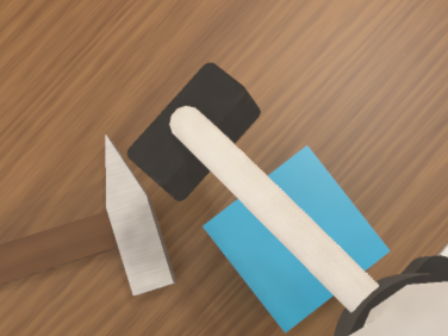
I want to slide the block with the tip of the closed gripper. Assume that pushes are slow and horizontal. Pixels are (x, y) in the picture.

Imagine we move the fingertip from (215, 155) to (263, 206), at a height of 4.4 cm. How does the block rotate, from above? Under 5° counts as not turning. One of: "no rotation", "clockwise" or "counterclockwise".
no rotation
